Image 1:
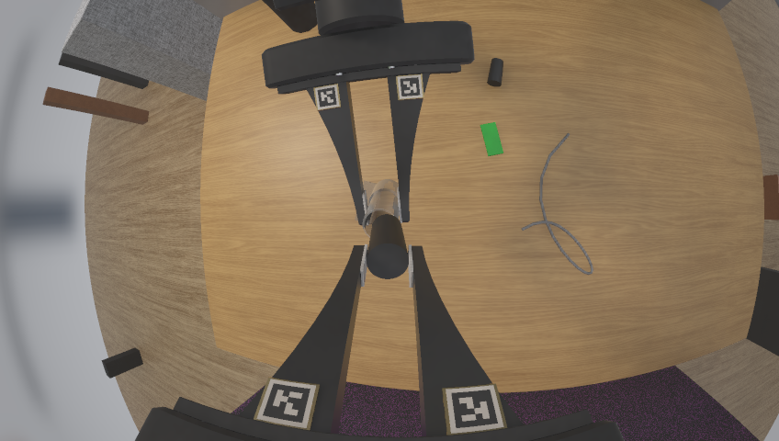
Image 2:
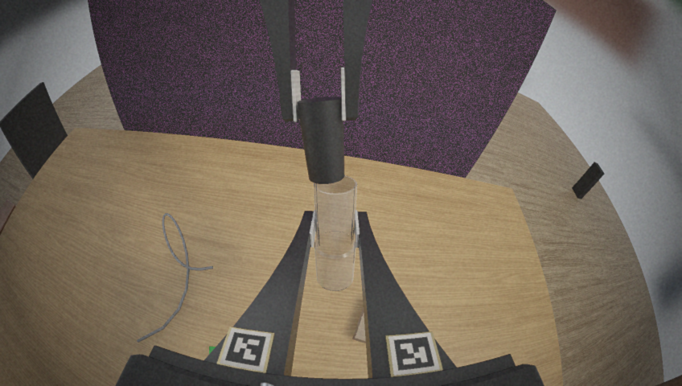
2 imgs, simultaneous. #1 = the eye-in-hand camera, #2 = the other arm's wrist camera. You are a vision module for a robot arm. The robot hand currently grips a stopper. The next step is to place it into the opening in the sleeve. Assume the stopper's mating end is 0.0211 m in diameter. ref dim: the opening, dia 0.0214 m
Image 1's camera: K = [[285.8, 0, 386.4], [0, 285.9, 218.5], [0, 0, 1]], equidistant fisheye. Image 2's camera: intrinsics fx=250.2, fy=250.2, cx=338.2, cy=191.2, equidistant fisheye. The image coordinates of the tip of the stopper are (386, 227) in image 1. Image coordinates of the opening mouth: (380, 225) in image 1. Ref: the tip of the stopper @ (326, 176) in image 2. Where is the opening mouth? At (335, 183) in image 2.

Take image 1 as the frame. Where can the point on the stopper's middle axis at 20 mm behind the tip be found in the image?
(387, 242)

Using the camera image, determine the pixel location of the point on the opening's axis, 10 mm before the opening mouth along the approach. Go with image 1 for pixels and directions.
(378, 231)

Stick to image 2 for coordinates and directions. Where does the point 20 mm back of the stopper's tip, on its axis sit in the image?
(323, 140)

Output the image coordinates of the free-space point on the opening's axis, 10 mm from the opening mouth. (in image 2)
(335, 166)

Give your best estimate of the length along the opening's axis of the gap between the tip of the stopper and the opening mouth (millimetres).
3.8

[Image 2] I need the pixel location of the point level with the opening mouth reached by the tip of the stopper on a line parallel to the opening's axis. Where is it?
(326, 182)

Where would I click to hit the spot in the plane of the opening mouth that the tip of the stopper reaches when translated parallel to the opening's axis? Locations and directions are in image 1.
(387, 225)

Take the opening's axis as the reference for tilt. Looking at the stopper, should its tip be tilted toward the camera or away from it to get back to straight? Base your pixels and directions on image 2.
away

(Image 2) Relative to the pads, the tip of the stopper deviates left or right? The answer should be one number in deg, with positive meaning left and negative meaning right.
-2

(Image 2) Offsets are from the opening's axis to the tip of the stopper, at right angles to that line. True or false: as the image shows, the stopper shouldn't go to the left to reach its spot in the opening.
True

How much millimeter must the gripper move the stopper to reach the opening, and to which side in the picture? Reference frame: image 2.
4.8 mm to the right

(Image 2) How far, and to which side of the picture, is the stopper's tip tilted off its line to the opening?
4° to the right

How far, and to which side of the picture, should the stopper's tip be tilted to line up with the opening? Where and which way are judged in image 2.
4° to the left
